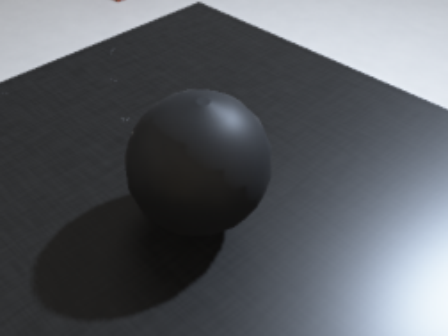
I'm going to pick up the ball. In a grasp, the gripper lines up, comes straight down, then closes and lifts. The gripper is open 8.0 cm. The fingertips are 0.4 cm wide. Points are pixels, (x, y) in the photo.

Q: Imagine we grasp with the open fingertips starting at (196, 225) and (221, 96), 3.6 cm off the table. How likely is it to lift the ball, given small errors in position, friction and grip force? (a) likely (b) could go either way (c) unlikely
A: a
